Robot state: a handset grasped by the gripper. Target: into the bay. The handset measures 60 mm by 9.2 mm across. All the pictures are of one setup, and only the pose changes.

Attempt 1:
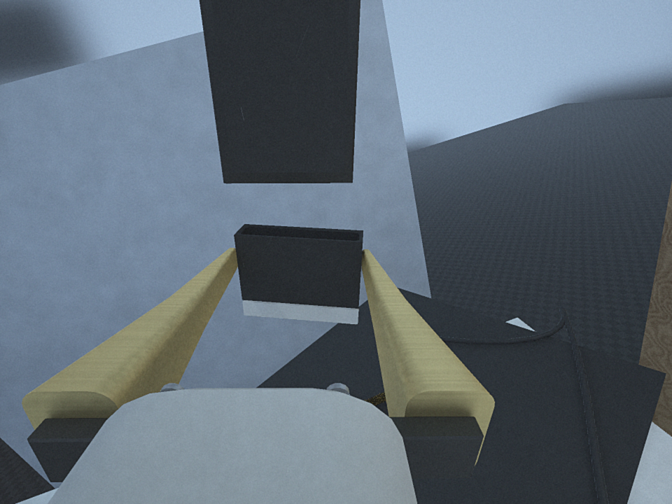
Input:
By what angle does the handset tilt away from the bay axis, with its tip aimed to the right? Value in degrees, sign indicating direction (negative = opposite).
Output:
0
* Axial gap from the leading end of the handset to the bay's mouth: 29.0 mm

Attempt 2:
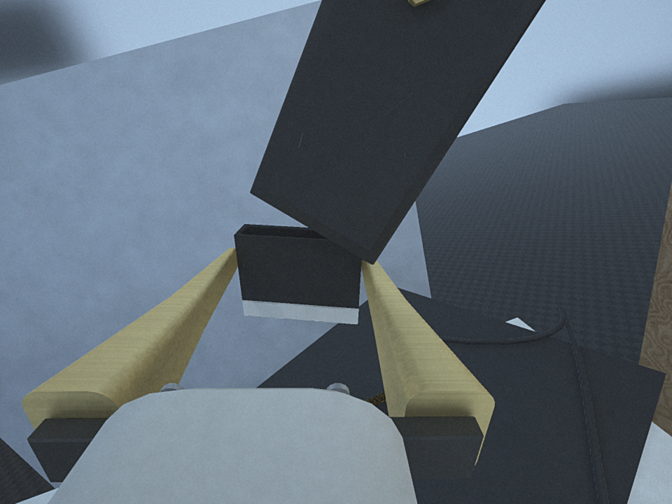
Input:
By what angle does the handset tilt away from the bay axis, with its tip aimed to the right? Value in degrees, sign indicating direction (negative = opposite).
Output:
-25
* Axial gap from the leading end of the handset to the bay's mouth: 16.1 mm
